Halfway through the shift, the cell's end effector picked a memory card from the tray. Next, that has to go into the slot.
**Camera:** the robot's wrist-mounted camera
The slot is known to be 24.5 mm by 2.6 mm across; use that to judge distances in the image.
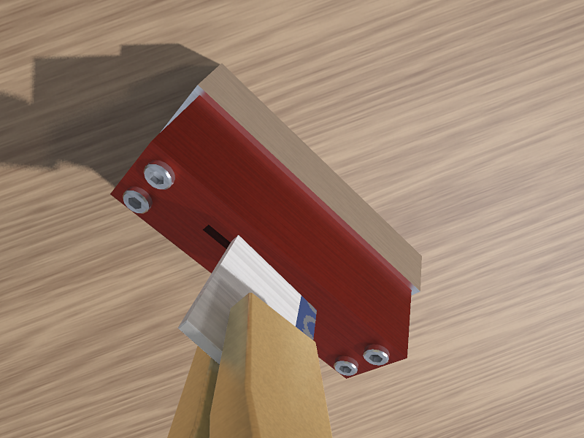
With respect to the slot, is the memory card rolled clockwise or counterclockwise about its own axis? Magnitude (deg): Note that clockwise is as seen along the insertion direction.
0 deg
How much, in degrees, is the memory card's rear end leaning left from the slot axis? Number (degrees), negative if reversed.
-1
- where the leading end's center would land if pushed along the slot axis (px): x=282, y=257
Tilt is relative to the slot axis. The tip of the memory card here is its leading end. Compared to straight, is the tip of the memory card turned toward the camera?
No
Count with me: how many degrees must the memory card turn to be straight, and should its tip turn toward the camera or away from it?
20 degrees, toward the camera.
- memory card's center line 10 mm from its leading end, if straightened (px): x=260, y=311
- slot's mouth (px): x=245, y=260
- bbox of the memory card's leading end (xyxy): [232, 234, 316, 315]
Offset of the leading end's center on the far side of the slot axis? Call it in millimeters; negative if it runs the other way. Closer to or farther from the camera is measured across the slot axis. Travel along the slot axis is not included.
-6
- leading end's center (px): x=275, y=275
